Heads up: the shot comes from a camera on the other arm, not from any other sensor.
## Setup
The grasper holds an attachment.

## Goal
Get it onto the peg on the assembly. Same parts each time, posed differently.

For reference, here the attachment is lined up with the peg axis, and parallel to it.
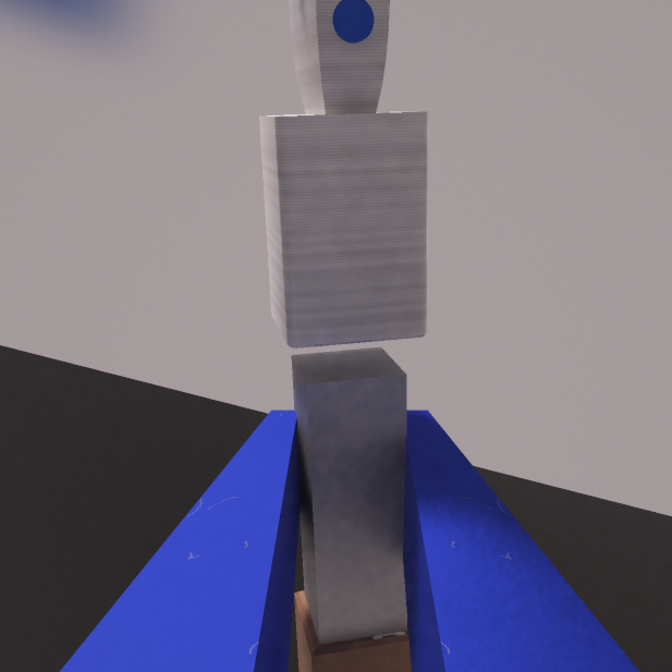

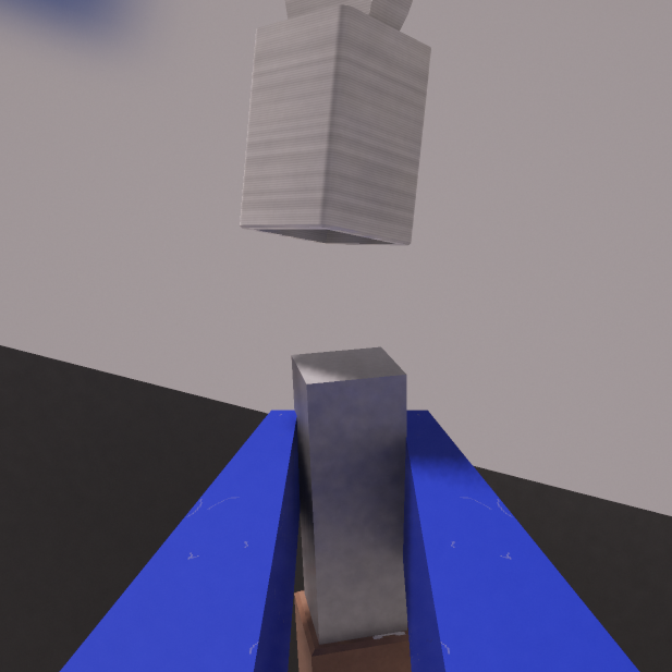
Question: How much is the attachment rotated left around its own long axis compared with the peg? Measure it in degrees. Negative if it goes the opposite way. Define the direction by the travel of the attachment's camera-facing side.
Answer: -33
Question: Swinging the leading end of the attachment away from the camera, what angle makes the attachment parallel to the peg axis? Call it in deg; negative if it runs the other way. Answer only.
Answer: 14
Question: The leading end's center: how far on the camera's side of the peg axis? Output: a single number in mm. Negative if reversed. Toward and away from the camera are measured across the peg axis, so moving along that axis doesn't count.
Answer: -8.2
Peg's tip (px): [346, 364]
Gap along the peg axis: 14.5 mm

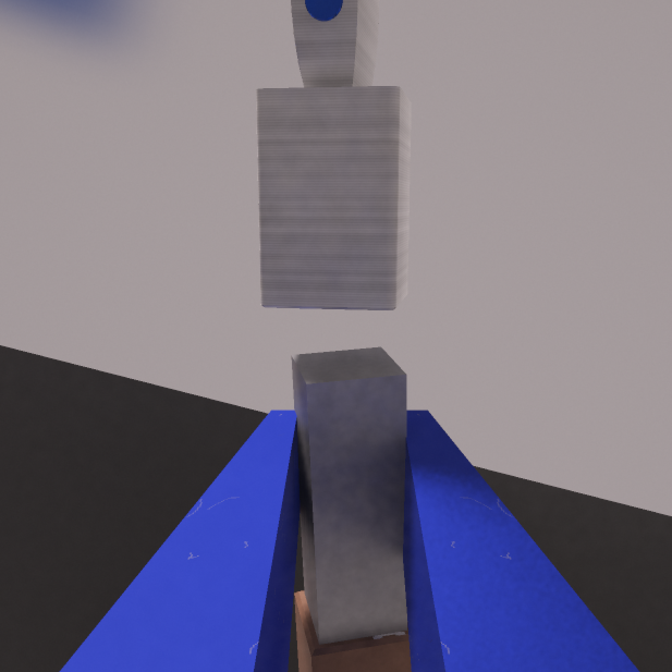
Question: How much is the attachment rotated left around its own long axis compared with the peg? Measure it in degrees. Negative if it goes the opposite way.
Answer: 22
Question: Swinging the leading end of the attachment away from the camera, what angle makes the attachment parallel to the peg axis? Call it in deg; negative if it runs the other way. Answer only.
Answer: 6
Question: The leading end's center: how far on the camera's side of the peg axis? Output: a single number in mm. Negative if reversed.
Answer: -4.4
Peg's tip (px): [346, 364]
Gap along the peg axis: 6.9 mm

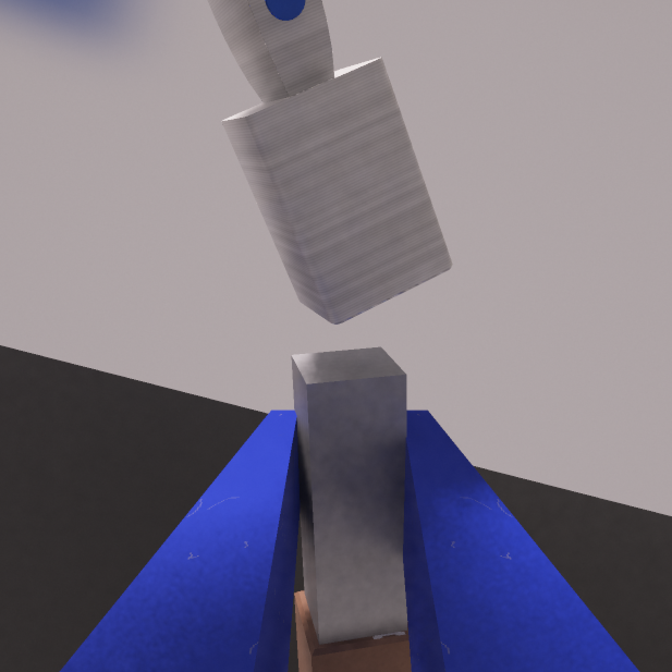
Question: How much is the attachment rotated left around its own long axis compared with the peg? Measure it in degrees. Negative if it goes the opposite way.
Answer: -6
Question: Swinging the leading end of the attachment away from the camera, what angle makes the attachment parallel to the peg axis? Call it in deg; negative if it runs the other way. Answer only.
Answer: -5
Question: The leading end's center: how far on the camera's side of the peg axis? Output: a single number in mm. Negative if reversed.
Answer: -3.7
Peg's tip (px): [346, 364]
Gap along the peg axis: 9.0 mm

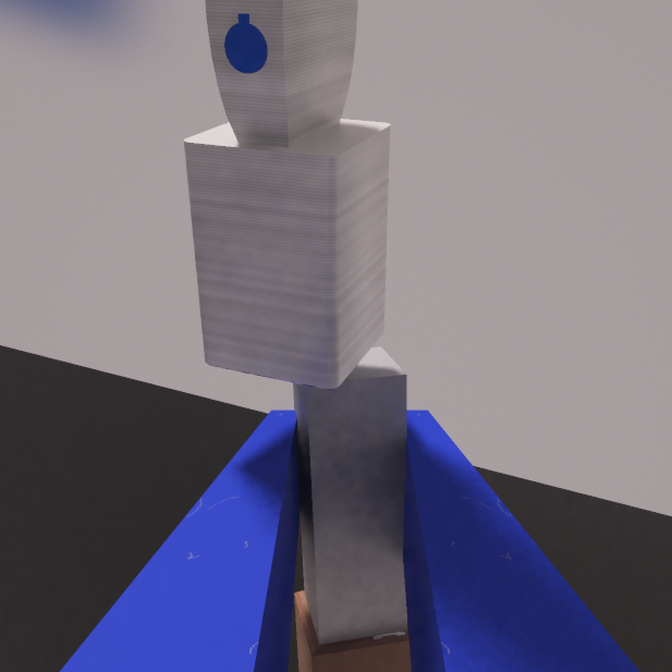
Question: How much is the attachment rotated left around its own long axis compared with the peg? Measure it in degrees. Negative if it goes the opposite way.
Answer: 34
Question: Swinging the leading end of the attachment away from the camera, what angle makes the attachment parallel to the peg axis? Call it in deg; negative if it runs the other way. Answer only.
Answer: -10
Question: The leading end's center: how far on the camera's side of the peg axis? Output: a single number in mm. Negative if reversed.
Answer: 4.8
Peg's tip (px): [346, 364]
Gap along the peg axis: 3.8 mm

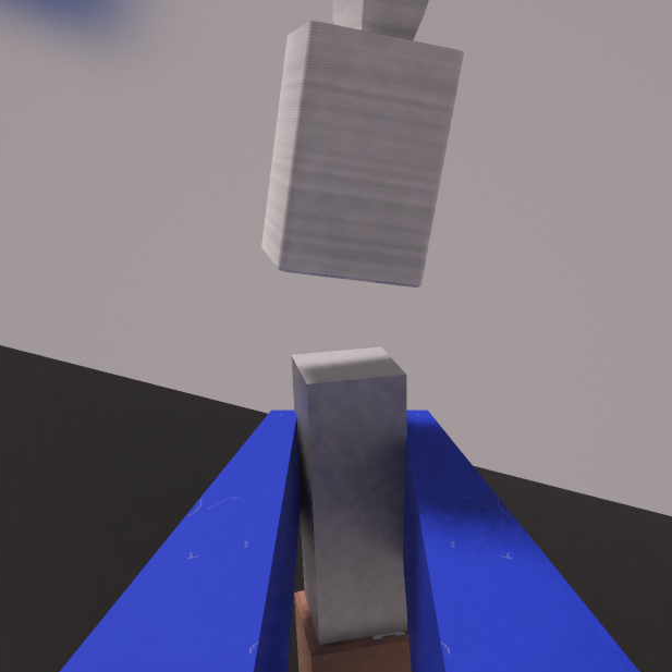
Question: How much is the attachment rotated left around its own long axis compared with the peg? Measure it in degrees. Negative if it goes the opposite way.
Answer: 0
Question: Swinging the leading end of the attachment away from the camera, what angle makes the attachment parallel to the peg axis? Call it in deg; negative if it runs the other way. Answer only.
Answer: 3
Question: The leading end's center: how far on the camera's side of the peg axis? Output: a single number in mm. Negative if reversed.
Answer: 1.7
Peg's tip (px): [346, 364]
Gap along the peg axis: 12.4 mm

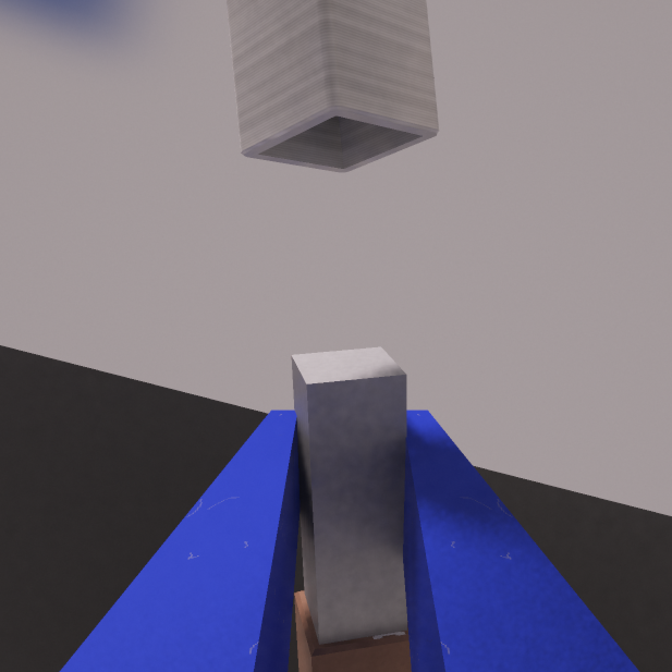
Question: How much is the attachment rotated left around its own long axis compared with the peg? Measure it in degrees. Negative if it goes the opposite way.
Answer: -32
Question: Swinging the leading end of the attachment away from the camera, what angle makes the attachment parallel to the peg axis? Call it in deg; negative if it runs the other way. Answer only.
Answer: 20
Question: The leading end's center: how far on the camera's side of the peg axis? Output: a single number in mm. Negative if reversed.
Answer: 2.3
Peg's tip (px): [346, 364]
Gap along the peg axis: 26.0 mm

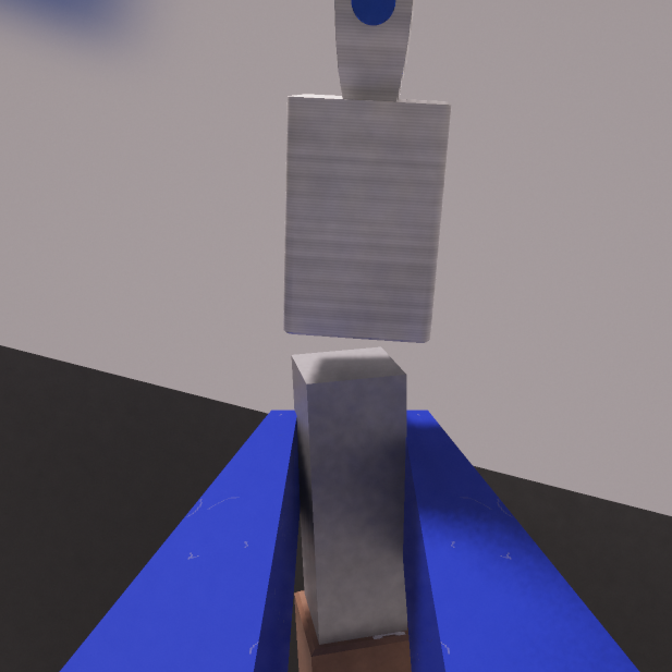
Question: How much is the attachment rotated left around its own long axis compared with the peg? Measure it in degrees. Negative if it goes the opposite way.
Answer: 17
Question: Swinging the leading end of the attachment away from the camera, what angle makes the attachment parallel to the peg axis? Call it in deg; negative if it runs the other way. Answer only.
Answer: -2
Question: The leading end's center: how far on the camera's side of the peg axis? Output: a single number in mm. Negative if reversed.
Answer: 2.6
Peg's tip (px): [346, 364]
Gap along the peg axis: 6.4 mm
